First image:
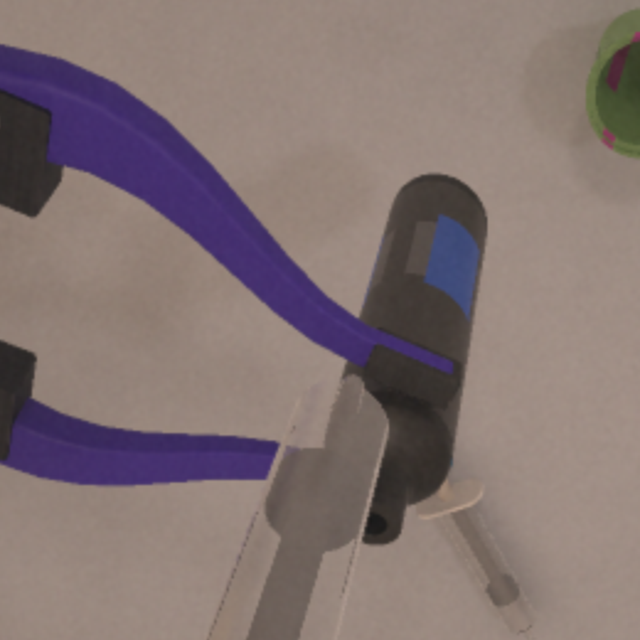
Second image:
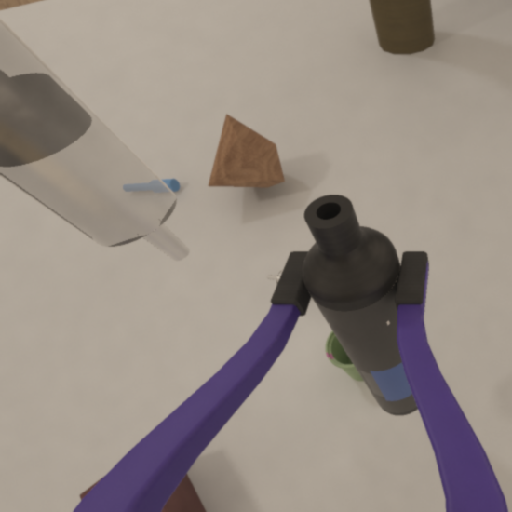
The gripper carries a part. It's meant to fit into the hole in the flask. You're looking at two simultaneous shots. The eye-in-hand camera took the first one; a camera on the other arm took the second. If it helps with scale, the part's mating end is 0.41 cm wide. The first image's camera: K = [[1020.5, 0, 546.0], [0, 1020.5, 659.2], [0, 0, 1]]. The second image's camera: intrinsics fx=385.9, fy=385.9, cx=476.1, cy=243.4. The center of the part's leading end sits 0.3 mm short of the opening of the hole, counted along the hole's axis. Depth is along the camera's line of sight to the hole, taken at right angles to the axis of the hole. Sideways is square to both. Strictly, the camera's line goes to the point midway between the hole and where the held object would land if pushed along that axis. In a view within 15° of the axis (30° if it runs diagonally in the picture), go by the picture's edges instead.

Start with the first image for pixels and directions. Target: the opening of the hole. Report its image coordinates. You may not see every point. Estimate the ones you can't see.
[372, 523]
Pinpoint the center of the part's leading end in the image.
[353, 384]
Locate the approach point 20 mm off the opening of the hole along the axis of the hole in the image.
[353, 607]
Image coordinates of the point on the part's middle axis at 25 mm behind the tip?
[324, 477]
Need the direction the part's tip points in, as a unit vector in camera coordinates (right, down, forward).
[0.02, -0.69, 0.72]
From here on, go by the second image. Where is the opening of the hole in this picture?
[328, 210]
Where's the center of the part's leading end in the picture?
[180, 254]
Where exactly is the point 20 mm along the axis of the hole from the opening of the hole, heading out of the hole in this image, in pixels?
[294, 130]
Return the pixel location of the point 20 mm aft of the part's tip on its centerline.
[90, 177]
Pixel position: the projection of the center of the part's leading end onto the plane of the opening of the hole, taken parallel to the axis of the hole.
[181, 255]
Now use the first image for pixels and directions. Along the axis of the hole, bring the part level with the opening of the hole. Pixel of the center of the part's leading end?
[354, 383]
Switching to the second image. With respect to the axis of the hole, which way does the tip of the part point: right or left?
Right
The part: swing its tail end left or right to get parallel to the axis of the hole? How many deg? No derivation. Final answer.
Right, 5°
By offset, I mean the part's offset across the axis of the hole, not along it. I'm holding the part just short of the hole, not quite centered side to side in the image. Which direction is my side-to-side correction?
Rightward.
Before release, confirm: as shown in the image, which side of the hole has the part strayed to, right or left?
Left
